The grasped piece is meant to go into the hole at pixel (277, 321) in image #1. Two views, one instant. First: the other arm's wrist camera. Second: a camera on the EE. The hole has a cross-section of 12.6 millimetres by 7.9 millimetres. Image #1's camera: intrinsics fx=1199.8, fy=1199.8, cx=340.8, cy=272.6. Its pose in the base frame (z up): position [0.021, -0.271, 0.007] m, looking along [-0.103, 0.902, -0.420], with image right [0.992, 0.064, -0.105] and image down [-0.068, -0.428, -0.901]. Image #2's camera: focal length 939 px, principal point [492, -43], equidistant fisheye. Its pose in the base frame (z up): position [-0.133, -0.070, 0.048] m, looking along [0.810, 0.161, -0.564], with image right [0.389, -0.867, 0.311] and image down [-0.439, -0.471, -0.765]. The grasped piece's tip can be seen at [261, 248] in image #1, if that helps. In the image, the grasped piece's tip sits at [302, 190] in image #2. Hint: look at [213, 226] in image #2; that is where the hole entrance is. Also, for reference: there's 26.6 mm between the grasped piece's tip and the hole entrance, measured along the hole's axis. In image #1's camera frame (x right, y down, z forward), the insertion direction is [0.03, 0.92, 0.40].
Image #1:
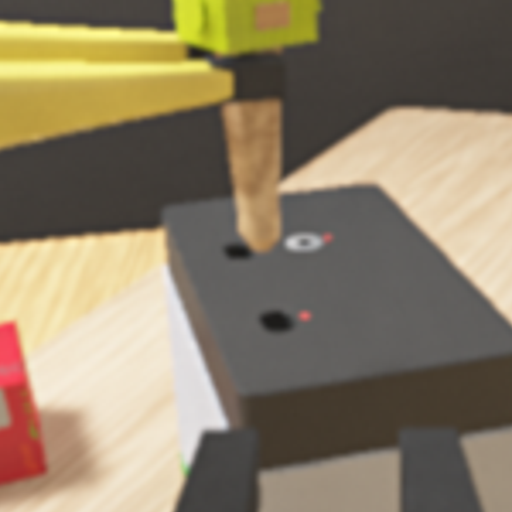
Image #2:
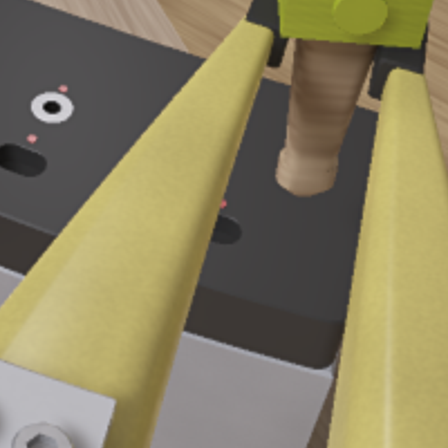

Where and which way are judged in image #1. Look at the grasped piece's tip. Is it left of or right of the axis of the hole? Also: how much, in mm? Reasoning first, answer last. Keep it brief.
Leading end at [261, 248], hole at [277, 321]
Gap along the axis ≈ 26.6 mm
Pushed straight in, it lands at [267, 354]
Its miss has a component of 11.8 px left
Scale that way ≈ 4.23 px/mm
Offset = 11.8 / 4.23 = 2.8 mm
Answer: left, 2.8 mm
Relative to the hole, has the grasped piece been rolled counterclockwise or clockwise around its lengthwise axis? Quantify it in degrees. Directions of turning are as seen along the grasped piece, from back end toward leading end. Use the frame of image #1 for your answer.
counterclockwise, 17 degrees
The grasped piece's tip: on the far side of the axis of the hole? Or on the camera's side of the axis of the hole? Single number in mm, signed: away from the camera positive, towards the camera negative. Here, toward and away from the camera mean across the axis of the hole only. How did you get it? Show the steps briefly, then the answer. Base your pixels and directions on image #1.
Image #1: leading end at [261, 248], hole at [277, 321]
Image #2: leading end at [302, 190], hole at [213, 226]
Let g be the gap along the axis, d the offset away from image #1's camera, and s the offset to the right in image #1
s ≈ -2.8 mm
In image #1 it looks 16.3 mm out along the axis: 0.9 g + 0.44 d = 16.3
In image #2 it looks 15.7 mm across the axis (right is positive): -0.95 d + 0.32 s = 15.7
Solving: g = 26.7 mm, d = -17.5 mm
Answer: -17.5
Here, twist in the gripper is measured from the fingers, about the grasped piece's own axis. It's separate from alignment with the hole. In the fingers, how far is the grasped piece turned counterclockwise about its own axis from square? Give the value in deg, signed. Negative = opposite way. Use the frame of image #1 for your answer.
14
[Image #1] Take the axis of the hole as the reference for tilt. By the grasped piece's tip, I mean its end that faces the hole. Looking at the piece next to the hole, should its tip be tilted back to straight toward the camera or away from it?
Its tip should be tilted back away from the camera.
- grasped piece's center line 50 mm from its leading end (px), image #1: [245, 20]
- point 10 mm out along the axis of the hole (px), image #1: [275, 283]
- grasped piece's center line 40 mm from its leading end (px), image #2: [337, 31]
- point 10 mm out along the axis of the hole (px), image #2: [219, 197]
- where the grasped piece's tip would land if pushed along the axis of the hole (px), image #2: [280, 269]
